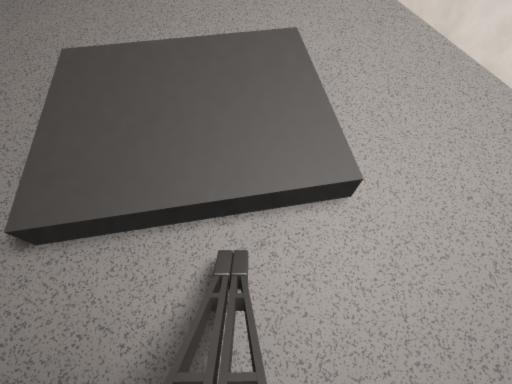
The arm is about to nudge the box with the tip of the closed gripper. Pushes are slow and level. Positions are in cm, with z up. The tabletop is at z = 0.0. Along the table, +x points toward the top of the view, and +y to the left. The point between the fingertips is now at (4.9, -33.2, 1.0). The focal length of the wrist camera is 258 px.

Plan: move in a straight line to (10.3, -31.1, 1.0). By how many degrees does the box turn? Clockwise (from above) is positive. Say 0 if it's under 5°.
0

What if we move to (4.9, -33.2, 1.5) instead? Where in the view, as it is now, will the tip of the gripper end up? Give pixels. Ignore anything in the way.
(232, 254)

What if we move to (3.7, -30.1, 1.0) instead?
(166, 283)

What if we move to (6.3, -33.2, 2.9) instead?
(232, 215)
